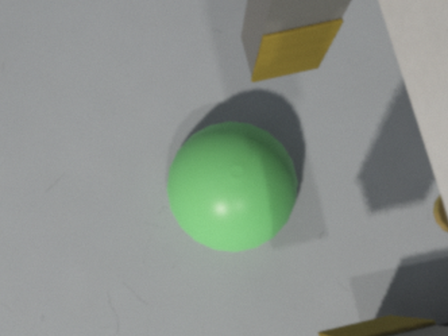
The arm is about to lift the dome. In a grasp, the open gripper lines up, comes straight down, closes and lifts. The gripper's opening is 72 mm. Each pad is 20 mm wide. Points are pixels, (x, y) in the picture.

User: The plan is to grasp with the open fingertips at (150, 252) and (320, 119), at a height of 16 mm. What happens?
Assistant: It slips out of the fingers as they lift.
